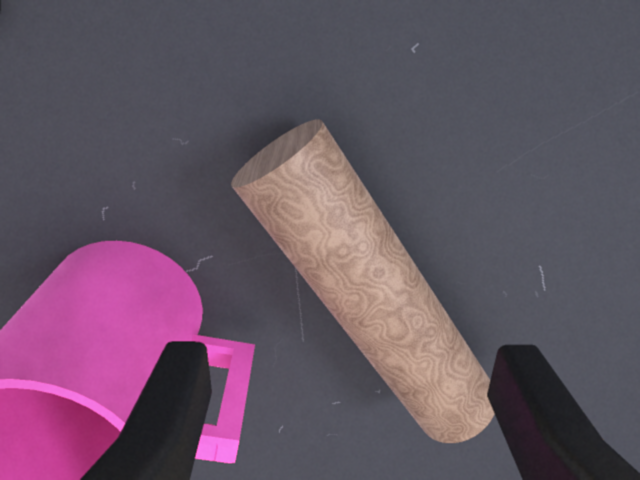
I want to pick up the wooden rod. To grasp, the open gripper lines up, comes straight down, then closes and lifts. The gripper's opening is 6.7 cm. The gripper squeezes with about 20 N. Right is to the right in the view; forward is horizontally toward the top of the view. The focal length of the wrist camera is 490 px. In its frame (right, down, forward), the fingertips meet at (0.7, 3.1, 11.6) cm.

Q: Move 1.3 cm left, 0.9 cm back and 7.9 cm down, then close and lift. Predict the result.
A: A finger hits the wooden rod on the way in.
